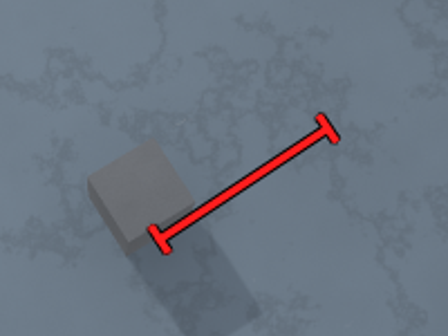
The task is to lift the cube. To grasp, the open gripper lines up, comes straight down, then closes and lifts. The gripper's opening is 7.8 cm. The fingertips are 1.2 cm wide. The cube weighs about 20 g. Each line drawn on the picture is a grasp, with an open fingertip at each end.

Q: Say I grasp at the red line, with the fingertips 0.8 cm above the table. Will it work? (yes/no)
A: no
